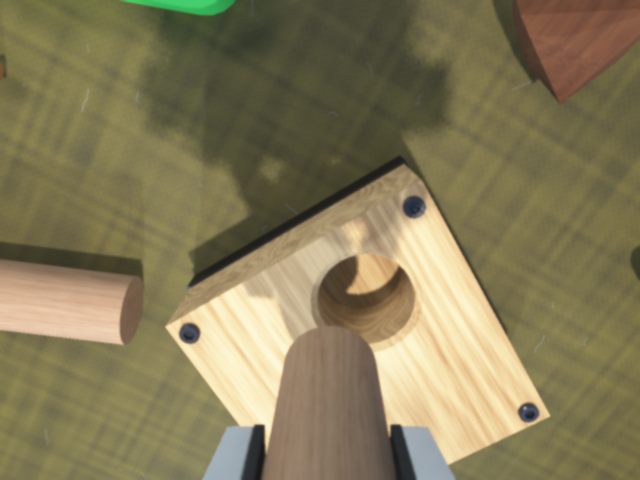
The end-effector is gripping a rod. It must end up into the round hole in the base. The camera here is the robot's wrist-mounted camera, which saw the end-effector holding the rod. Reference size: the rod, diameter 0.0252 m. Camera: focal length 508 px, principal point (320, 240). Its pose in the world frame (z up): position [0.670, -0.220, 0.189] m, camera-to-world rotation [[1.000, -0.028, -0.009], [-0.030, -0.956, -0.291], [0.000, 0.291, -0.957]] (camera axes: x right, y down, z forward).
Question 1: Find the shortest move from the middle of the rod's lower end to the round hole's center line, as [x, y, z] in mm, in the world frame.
[11.7, 9.7, 0.0]
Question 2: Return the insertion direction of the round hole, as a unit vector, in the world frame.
[0.00, 0.00, -1.00]
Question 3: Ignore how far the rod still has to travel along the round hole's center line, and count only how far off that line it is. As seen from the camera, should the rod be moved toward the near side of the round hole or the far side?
near
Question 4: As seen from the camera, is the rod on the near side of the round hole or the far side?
far
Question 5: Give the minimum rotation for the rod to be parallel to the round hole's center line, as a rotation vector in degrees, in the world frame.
[2, 1, 0]
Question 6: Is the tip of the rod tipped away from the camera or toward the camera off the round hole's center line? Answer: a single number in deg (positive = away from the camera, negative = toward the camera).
2.3
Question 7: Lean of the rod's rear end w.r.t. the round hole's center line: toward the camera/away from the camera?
Toward
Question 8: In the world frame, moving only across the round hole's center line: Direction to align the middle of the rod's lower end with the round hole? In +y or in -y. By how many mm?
+y, 10 mm
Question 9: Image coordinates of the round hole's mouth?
(366, 302)
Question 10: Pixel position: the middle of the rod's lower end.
(330, 369)
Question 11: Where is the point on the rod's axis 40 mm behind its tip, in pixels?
(329, 472)
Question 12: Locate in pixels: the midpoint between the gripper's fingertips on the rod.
(327, 439)
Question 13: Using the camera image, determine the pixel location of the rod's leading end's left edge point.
(284, 373)
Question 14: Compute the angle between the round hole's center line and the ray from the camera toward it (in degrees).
24.5 deg
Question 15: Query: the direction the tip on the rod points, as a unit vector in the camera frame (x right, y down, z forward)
[0.02, -0.25, 0.97]
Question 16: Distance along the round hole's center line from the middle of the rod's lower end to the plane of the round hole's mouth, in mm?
21 mm
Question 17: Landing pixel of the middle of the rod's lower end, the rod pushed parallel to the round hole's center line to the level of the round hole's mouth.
(328, 333)
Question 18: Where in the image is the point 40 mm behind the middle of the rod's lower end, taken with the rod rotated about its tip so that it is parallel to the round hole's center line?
(334, 479)
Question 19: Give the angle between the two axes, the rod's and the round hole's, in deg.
2.6 deg
